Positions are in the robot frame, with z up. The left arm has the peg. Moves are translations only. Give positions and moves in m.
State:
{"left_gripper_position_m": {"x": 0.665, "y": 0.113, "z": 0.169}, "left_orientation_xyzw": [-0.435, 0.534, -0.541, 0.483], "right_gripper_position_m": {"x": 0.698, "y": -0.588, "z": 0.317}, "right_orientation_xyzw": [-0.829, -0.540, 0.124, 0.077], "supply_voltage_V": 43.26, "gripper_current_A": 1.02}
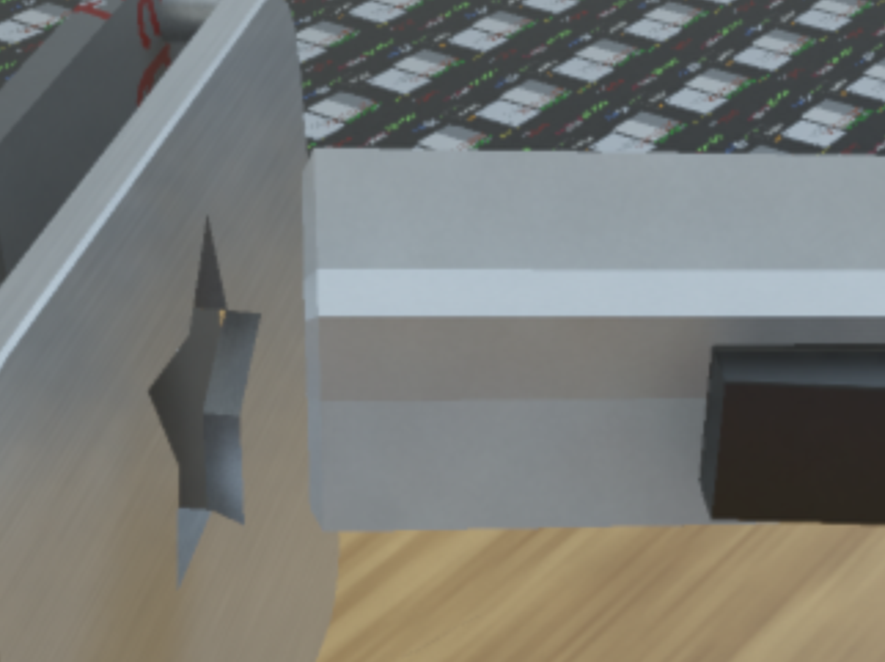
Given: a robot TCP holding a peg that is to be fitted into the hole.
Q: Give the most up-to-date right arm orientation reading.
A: [-0.829, -0.540, 0.124, 0.077]
